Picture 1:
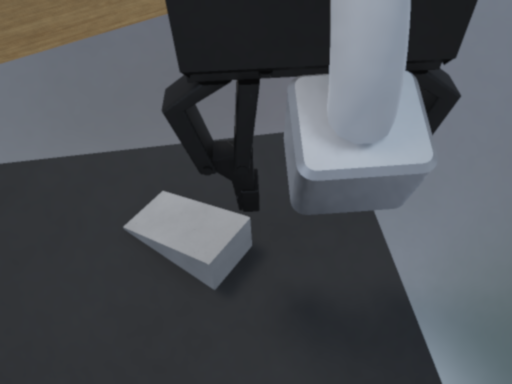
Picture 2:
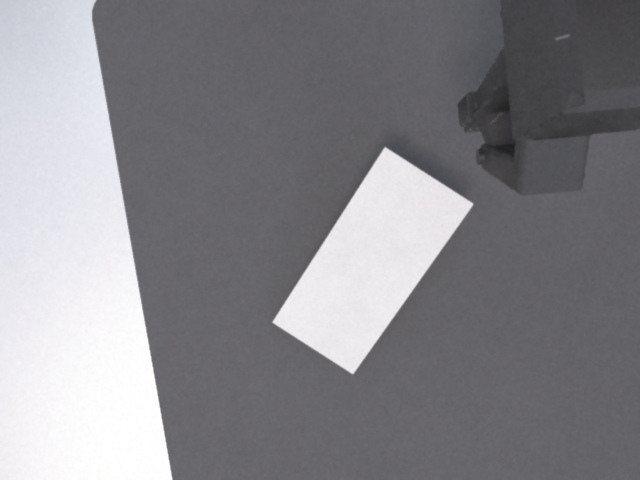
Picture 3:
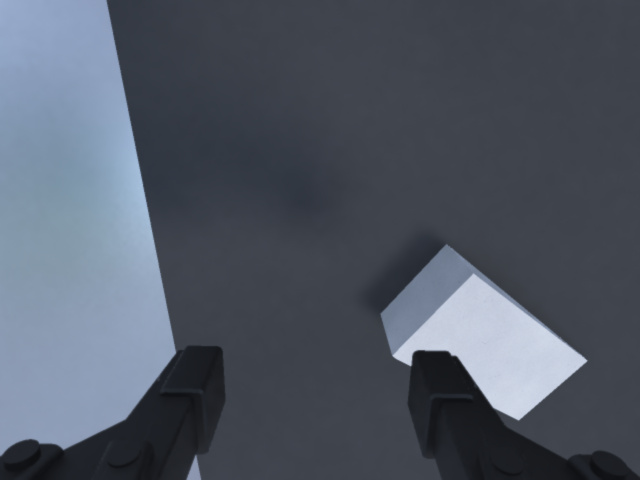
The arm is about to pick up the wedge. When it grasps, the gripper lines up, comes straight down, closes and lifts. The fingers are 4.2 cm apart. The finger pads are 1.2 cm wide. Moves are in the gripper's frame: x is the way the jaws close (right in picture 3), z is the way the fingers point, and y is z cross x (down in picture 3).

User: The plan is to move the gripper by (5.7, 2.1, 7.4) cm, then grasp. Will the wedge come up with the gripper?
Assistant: No

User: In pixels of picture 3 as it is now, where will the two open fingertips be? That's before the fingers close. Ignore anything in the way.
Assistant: (404, 311) and (506, 313)

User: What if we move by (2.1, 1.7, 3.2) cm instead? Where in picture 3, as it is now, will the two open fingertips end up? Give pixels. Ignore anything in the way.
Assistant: (316, 359) and (450, 362)
